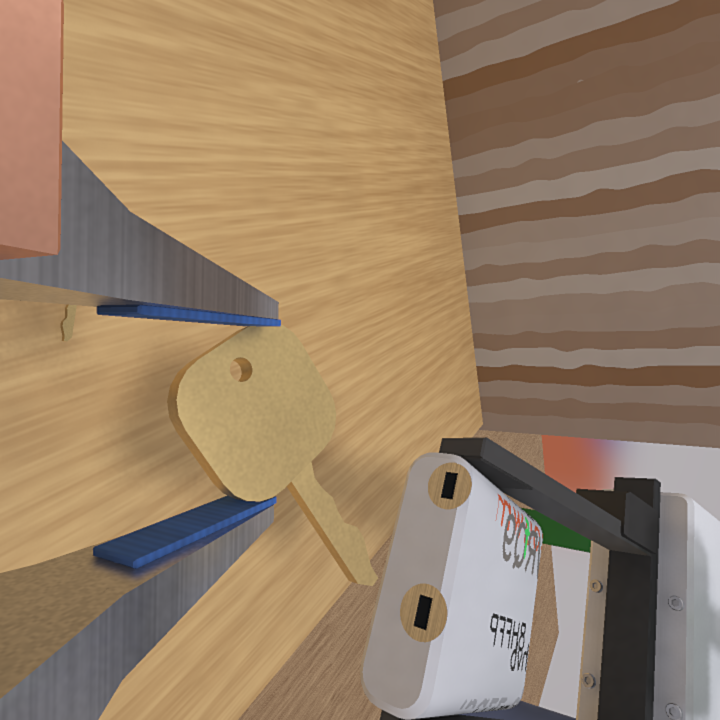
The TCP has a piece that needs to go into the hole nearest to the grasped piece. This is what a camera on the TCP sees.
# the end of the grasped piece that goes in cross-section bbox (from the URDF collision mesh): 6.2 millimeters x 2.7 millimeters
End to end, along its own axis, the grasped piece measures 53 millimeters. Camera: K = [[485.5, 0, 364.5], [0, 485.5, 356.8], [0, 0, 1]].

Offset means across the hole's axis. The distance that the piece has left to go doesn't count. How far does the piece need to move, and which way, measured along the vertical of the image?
3 mm toward the bottom
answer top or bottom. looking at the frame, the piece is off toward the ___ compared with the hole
top
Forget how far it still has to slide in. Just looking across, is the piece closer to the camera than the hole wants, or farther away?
closer
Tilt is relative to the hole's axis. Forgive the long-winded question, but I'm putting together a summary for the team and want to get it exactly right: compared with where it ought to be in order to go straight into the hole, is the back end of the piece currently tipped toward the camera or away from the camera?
Away
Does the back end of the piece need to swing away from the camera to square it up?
No
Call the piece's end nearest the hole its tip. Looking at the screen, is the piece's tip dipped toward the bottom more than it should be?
Yes
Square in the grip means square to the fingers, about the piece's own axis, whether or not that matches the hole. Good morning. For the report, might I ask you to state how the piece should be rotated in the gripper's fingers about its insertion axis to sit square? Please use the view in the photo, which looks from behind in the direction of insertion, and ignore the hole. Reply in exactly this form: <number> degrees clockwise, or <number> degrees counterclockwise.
18 degrees clockwise
